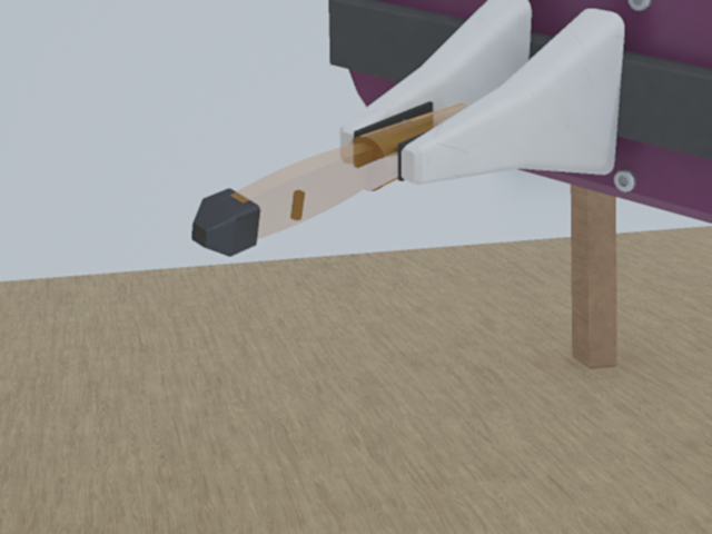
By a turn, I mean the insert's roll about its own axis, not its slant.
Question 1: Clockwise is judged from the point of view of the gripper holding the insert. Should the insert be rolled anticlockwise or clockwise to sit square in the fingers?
clockwise
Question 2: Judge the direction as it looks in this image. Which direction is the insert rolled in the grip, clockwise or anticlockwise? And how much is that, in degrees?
clockwise, 11.3°
